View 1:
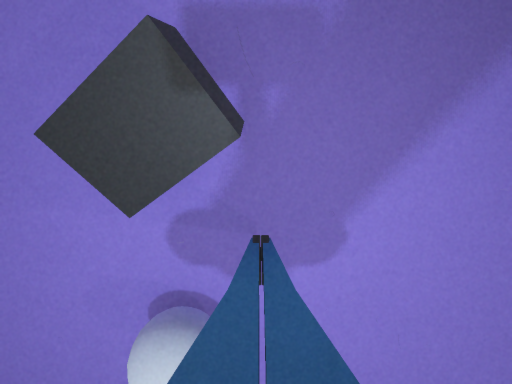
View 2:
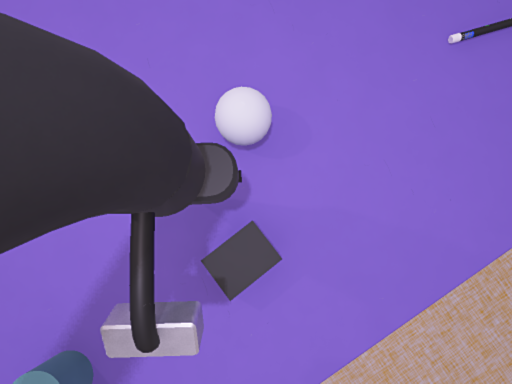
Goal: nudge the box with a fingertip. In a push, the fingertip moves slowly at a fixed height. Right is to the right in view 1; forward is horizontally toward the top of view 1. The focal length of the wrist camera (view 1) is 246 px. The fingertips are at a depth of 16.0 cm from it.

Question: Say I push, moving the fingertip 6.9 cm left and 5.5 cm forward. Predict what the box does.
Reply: It slides, and turns clockwise by about 35° (seen from above).

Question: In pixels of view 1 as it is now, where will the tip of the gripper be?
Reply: (136, 161)

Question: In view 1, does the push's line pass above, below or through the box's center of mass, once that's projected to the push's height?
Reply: Below it

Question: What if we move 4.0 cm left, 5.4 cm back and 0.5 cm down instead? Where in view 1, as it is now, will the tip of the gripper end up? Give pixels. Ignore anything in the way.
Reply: (207, 291)

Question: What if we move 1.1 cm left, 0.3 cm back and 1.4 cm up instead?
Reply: (242, 259)

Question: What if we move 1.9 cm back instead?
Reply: (260, 262)
